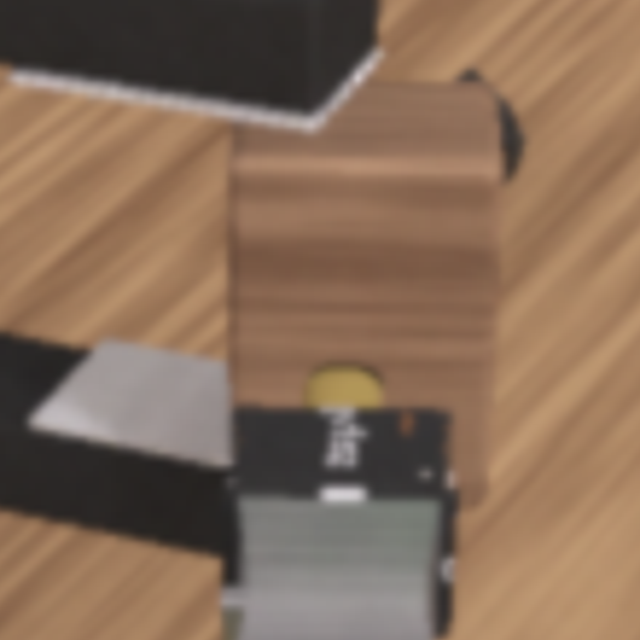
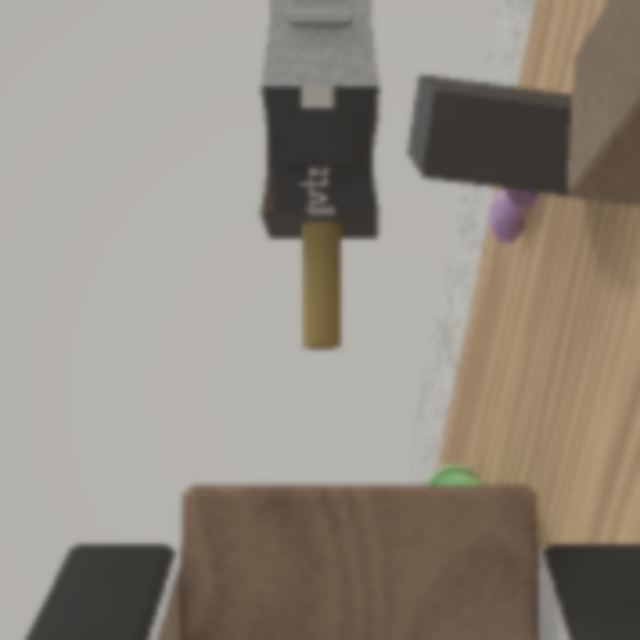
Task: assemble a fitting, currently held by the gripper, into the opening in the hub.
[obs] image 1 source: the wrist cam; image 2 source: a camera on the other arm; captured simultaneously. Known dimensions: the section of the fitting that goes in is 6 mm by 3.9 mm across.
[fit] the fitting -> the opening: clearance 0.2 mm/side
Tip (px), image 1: [342, 389]
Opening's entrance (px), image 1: [344, 385]
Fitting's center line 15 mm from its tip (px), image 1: [339, 496]
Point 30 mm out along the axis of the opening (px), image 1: [339, 595]
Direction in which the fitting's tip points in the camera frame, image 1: [0.03, -0.51, 0.86]
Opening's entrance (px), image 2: [398, 484]
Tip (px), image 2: [321, 347]
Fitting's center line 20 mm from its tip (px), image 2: [321, 147]
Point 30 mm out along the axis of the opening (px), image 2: [398, 182]
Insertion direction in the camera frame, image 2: [0.00, 1.00, -0.06]
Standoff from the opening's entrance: 13.5 mm
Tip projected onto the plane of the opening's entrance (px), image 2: [321, 484]
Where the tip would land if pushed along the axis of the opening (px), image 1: [344, 304]
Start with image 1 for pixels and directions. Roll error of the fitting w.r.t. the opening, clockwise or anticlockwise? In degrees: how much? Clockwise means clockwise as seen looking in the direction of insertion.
0°
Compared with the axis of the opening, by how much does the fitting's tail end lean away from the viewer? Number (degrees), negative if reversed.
0
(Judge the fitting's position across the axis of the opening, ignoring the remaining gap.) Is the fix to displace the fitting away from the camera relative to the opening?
Yes
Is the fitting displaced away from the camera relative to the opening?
No
